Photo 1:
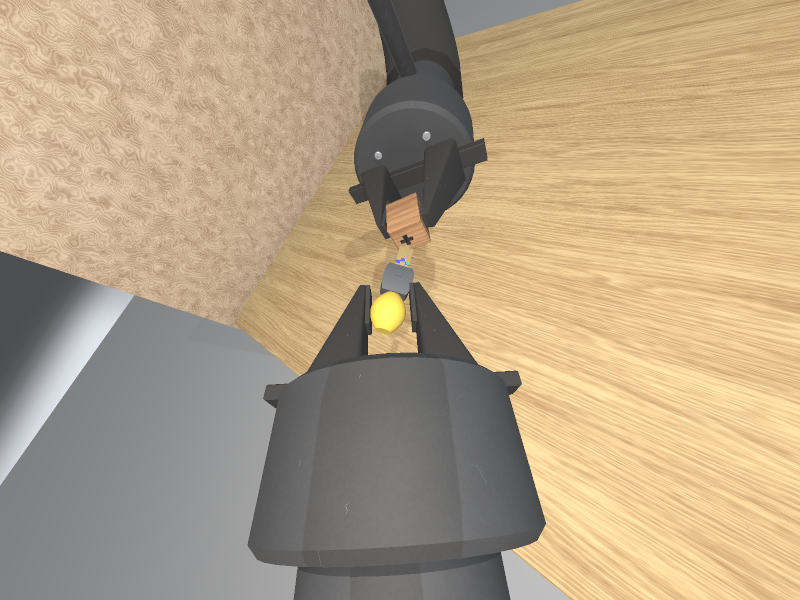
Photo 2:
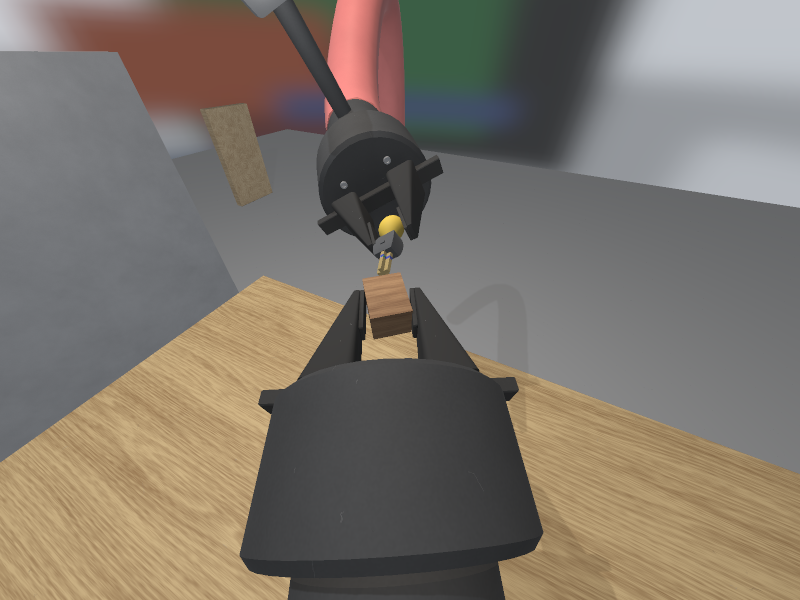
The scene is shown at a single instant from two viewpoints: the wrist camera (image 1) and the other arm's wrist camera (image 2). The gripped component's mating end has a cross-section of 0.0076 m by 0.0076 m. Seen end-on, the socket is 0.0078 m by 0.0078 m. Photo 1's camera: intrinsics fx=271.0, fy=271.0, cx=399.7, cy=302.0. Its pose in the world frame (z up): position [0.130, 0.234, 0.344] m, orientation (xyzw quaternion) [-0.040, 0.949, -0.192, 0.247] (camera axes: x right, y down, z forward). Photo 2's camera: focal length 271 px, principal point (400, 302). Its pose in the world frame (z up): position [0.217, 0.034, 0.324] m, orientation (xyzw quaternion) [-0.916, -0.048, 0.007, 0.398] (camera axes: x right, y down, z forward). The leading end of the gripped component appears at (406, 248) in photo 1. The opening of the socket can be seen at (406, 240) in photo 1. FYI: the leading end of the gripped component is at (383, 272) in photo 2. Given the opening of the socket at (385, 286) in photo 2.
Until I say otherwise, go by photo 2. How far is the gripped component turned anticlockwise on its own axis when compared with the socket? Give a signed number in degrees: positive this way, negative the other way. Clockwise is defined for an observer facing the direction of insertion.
-34
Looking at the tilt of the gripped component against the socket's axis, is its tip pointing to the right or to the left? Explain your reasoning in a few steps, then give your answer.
Tip at (383, 272)
50 mm back along its center line: (393, 220)
If it were straight, that would be at (369, 220)
The difference has a component of 23.2 px to the right
At about 1.49 px/mm, that's 23.2 / 1.49 = 15.6 mm
Its rear end leans asin(15.6 / 50) = 18° that way, so its tip points to the left
So: Left
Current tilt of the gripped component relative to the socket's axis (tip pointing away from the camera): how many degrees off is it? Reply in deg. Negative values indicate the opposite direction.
-4
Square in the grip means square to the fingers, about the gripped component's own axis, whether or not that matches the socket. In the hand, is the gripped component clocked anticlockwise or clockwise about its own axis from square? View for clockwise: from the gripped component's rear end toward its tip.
Clockwise
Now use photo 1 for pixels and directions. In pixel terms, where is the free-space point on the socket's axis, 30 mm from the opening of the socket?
(410, 279)
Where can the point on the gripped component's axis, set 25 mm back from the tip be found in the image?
(395, 286)
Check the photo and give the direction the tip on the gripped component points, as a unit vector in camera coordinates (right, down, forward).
[0.23, -0.86, 0.46]
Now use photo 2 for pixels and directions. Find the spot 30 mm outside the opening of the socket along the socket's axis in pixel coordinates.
(376, 249)
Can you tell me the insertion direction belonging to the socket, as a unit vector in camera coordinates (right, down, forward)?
[0.23, 0.77, -0.60]
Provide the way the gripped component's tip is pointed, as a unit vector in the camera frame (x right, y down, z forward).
[-0.09, 0.78, -0.62]
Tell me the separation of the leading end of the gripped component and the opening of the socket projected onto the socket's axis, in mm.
8.6
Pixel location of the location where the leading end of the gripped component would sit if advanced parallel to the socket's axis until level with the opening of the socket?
(386, 284)
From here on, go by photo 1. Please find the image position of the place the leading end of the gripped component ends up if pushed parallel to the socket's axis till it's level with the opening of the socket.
(405, 238)
